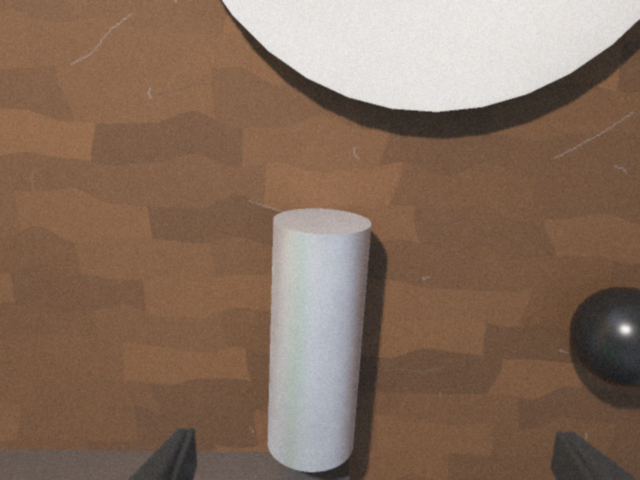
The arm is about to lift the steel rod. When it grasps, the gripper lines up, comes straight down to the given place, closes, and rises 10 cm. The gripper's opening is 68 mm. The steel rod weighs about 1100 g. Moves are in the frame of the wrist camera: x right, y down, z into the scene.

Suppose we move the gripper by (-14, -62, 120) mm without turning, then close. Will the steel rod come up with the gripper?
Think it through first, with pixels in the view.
Open fingertips: (229, 187) and (392, 187)
Their height above the table: 20 mm
Way in: clear.
Between the pads: nothing. They close 9 mm to the side of it.
Answer: No

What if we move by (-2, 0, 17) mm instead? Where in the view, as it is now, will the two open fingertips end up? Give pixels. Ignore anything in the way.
(204, 417) and (510, 419)

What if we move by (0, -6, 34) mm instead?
(227, 373) and (494, 375)

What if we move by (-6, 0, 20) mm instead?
(188, 413) and (487, 415)

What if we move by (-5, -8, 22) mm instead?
(195, 375) and (487, 377)
